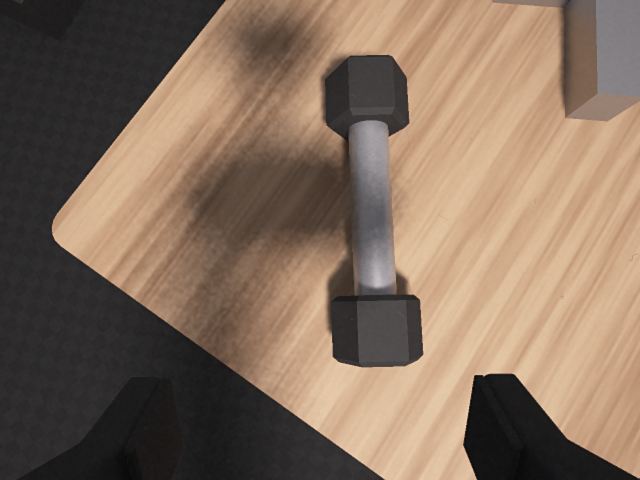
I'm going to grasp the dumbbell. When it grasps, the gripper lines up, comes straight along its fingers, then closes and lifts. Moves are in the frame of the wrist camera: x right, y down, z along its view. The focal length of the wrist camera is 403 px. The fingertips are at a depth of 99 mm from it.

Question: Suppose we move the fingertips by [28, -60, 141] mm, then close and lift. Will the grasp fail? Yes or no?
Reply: No
